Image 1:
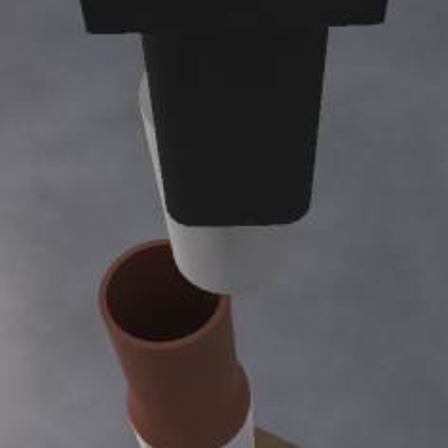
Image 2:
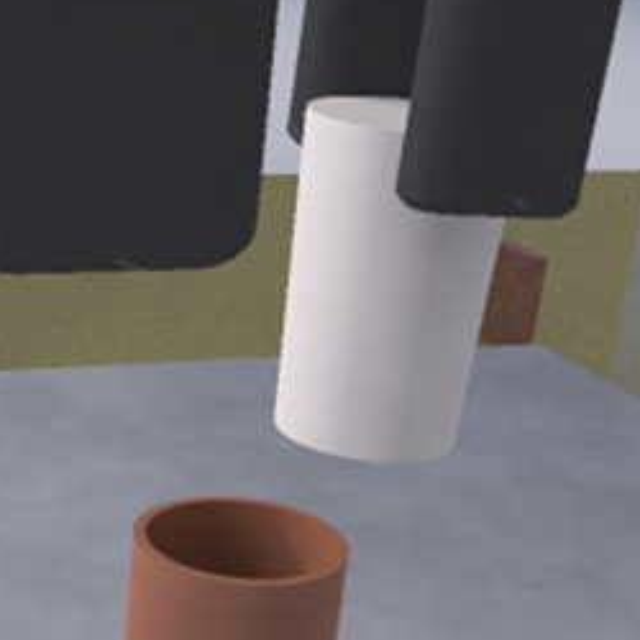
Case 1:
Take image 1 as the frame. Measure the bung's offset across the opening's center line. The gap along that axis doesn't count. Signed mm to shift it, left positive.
17 mm
